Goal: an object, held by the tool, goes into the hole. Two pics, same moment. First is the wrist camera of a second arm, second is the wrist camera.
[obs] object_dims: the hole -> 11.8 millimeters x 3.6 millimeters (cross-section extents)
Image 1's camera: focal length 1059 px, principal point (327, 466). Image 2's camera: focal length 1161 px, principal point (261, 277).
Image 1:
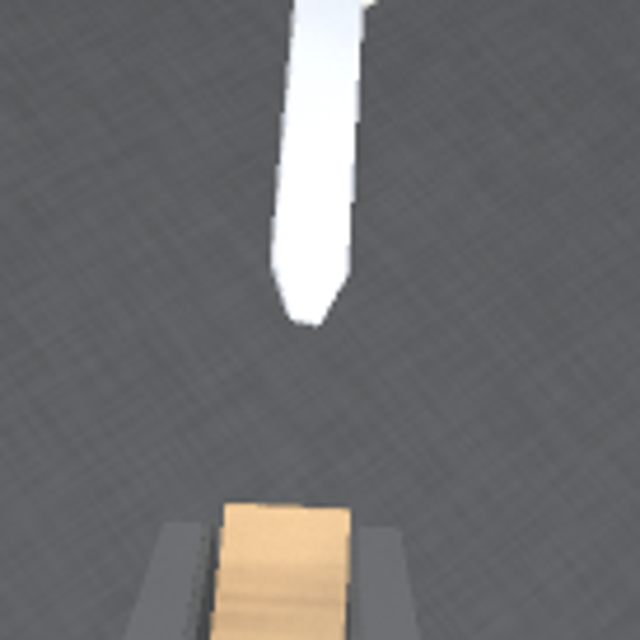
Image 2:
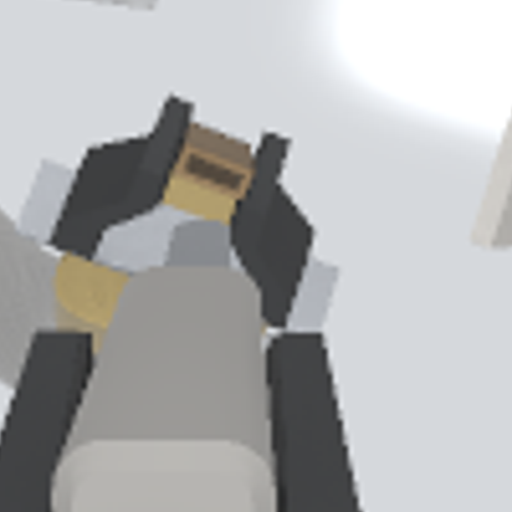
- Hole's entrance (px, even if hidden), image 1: (289, 515)
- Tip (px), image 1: (305, 321)
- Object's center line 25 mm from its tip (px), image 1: (316, 163)
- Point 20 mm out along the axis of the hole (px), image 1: (301, 372)
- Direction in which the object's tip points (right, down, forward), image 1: [-0.06, 0.92, -0.40]
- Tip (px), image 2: (203, 221)
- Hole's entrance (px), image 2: (213, 173)
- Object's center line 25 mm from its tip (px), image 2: (199, 252)
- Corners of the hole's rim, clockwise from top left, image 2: (190, 154), (243, 175), (237, 191), (183, 170)
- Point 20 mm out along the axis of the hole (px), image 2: (212, 190)
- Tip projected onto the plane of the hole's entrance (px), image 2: (205, 197)
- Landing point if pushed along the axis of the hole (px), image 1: (290, 499)
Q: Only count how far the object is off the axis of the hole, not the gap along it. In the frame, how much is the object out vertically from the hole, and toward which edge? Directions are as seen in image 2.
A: 5 mm, toward the bottom edge
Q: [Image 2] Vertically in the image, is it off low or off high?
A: Low
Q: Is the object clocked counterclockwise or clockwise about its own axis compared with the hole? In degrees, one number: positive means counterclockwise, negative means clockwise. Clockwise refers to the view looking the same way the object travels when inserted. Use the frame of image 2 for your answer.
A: 21
